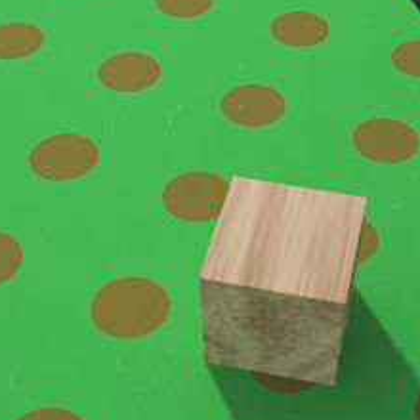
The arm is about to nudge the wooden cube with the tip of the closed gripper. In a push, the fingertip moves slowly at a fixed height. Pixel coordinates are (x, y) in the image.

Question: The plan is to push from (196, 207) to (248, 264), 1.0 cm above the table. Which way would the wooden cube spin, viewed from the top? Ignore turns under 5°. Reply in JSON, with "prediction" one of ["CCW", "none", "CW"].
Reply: {"prediction": "none"}
